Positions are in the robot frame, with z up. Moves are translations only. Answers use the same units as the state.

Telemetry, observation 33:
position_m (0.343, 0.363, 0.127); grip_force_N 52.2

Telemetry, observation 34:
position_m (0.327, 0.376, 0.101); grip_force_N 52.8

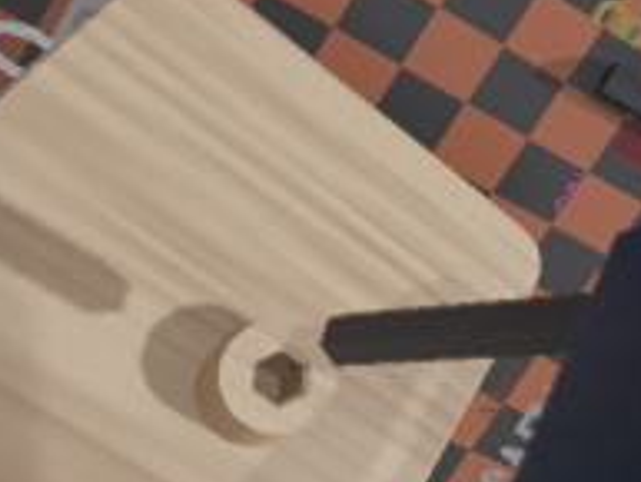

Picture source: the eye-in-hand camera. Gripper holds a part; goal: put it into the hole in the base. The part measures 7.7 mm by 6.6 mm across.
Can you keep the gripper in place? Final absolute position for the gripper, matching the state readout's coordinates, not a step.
(0.327, 0.376, 0.101)
